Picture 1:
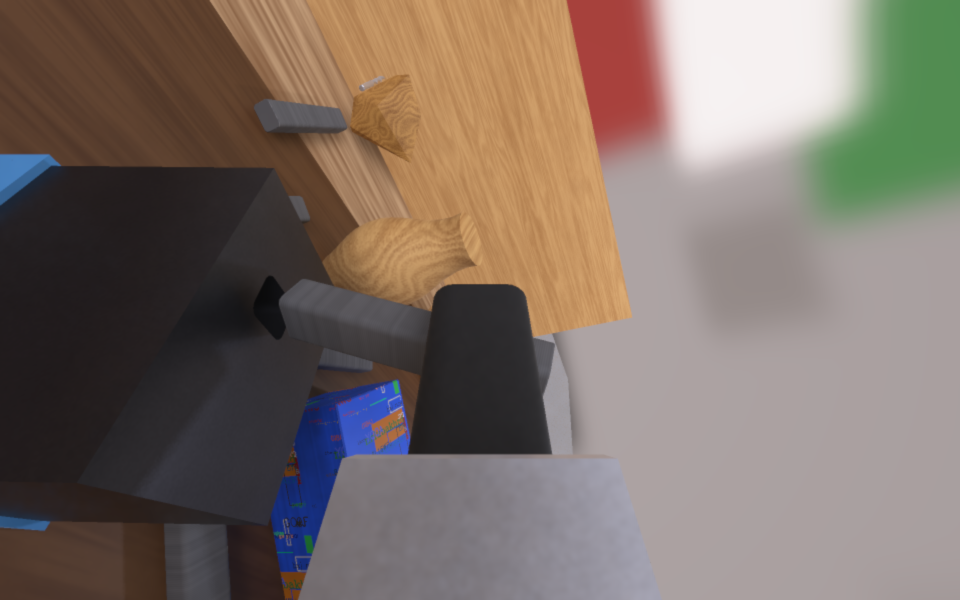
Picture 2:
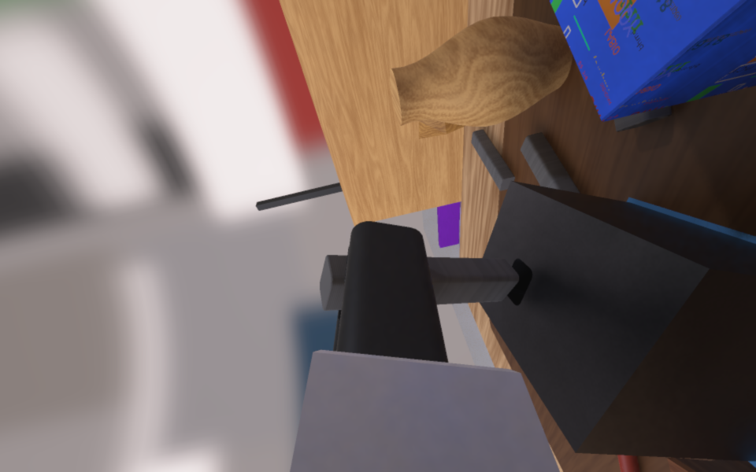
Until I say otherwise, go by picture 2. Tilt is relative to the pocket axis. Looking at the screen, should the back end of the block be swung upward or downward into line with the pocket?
upward
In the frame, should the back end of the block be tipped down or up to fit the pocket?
up
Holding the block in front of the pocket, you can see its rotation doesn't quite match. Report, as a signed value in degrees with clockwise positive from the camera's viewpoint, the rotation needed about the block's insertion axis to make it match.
-15 degrees
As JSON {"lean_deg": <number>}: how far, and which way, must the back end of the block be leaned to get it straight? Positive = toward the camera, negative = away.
{"lean_deg": -14}
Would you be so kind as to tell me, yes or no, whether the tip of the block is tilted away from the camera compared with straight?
Yes
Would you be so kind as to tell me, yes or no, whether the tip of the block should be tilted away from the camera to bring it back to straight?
No
